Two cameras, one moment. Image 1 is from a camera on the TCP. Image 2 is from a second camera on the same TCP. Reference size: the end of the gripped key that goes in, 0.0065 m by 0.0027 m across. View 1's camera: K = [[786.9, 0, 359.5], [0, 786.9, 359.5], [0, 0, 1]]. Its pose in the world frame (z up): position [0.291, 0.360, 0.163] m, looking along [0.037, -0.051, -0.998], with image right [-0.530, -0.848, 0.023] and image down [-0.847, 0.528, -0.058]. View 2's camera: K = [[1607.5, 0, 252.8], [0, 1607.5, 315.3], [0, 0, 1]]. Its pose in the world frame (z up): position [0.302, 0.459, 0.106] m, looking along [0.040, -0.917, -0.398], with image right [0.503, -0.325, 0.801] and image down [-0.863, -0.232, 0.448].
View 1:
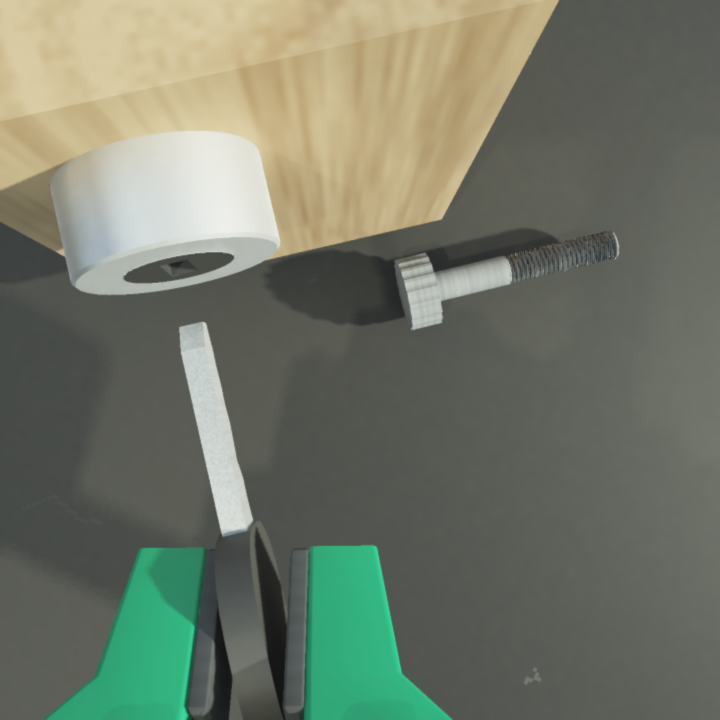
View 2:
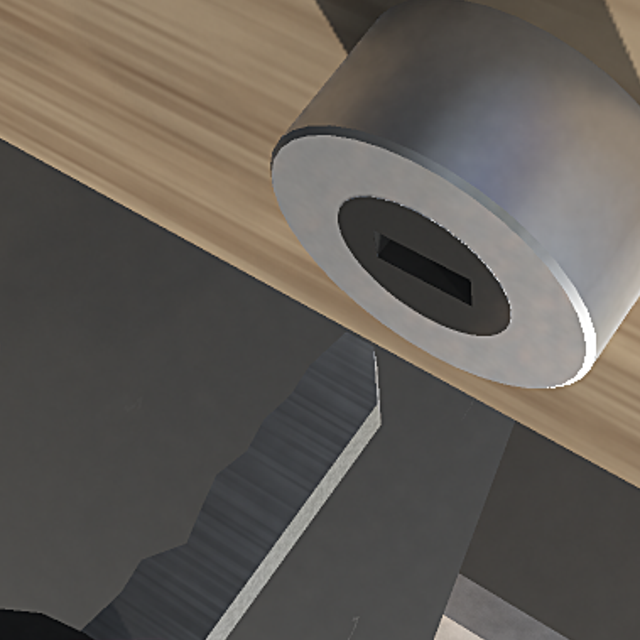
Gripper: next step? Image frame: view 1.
It's lined up and straight, so push it straight in.
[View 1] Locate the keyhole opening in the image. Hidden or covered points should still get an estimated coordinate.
(179, 267)
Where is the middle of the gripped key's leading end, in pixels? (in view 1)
(192, 325)
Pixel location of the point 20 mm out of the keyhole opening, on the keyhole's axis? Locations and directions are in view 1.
(219, 441)
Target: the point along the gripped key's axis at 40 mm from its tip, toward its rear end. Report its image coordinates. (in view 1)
(272, 679)
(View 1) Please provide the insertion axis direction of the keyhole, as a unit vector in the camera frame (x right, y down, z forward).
[-0.23, -0.97, 0.05]
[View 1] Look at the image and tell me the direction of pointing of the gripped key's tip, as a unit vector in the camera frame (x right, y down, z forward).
[-0.23, -0.97, 0.05]
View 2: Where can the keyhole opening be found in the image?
(422, 267)
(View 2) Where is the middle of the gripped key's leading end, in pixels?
(361, 350)
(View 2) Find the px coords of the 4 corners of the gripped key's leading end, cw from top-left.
(346, 331), (373, 346), (377, 368), (350, 353)
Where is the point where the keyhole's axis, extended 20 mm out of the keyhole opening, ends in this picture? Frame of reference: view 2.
(230, 526)
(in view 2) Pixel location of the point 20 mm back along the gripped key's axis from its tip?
(160, 620)
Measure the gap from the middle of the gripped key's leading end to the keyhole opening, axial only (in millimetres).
6.7 mm
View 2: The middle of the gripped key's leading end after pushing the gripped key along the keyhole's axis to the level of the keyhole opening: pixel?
(423, 267)
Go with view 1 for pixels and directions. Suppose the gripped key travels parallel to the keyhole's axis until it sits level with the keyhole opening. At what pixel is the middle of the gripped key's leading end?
(179, 267)
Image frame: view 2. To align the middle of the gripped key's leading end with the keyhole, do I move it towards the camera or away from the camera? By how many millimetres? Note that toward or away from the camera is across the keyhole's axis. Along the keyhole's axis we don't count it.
0.0 mm
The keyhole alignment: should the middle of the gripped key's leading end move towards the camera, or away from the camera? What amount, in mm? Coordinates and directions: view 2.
0.0 mm
